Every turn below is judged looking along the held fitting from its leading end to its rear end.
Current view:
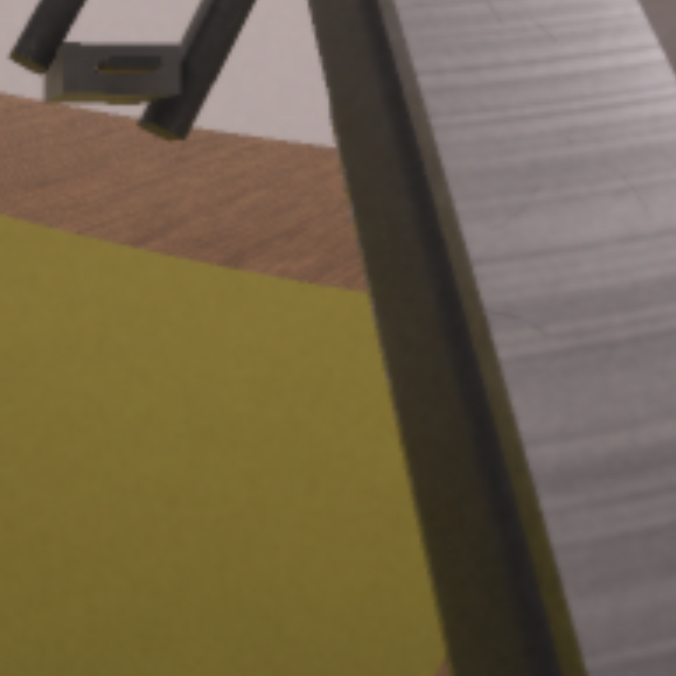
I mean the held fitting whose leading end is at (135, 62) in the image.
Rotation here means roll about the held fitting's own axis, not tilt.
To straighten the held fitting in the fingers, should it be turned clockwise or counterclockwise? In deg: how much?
27° clockwise
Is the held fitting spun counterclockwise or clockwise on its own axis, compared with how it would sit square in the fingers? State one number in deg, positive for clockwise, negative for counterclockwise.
-27
